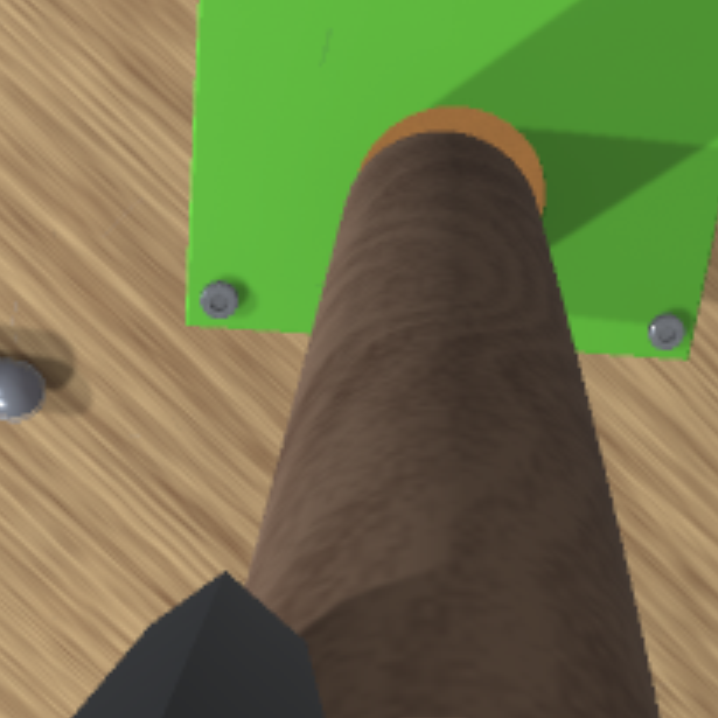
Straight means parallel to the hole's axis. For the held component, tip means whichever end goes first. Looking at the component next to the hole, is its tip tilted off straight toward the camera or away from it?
Its tip is tilted off away from the camera.
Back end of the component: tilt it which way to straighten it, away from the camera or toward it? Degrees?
Away from the camera, 5°
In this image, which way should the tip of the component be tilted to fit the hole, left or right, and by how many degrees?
Left, 4 degrees
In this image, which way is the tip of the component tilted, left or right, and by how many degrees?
Right, 4 degrees
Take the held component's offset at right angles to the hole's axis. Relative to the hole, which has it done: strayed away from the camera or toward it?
away
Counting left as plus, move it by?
-3 mm
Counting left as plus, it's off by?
3 mm
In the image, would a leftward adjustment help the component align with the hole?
No
